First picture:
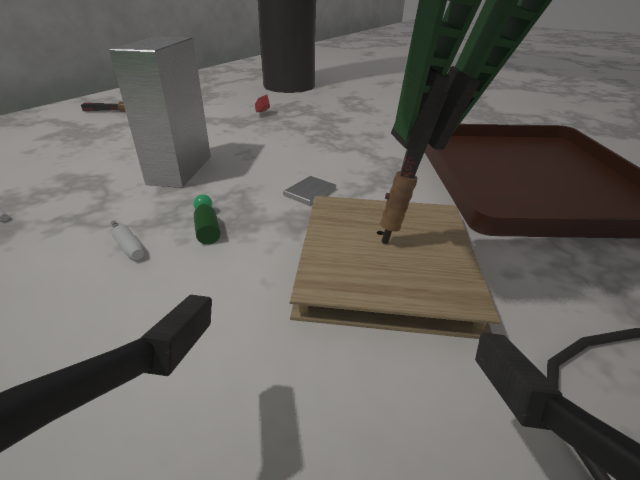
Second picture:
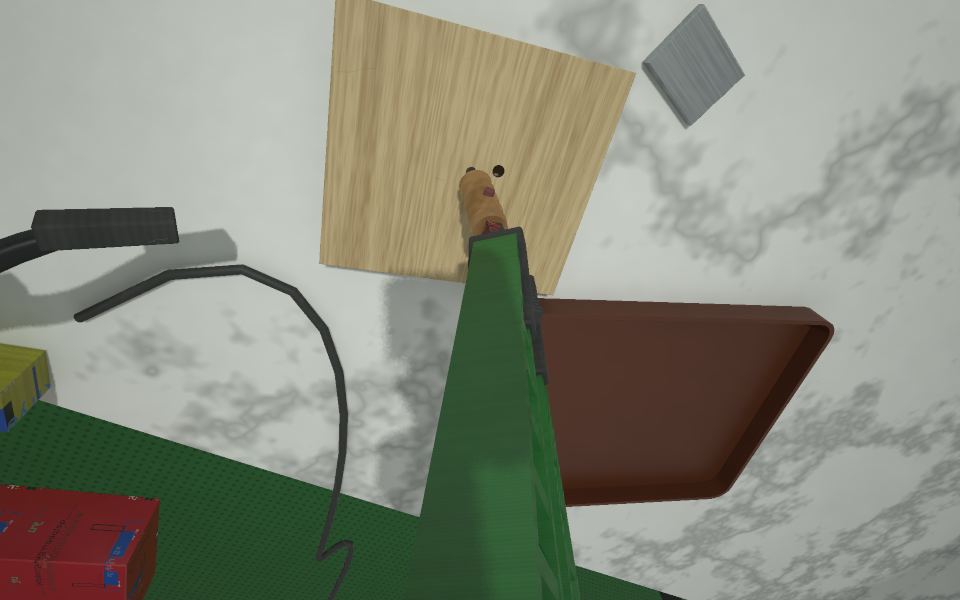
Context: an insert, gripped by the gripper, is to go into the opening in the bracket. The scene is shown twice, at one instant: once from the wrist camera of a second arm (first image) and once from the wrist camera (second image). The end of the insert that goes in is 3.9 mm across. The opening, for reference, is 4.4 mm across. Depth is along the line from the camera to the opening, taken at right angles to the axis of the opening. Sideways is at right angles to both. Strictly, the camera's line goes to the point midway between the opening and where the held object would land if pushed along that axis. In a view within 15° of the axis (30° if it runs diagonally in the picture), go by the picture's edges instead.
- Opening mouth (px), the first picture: [380, 232]
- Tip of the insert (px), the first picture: [384, 242]
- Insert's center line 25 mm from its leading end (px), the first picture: [398, 201]
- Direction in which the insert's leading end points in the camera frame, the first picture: [-0.17, 0.83, 0.54]
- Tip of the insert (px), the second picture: [470, 171]
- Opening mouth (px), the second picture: [498, 171]
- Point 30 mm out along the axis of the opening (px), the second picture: [515, 199]
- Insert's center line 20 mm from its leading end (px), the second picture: [480, 198]
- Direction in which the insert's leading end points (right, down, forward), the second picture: [-0.16, -0.66, 0.73]
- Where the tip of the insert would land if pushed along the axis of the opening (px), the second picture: [470, 170]
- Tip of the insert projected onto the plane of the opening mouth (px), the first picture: [384, 243]
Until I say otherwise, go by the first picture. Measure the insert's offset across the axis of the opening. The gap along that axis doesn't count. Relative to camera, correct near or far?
Far
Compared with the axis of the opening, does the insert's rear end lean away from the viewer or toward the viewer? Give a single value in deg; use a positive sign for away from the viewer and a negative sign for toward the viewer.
5
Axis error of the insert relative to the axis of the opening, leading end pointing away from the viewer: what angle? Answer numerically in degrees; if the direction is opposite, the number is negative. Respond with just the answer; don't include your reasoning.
-5
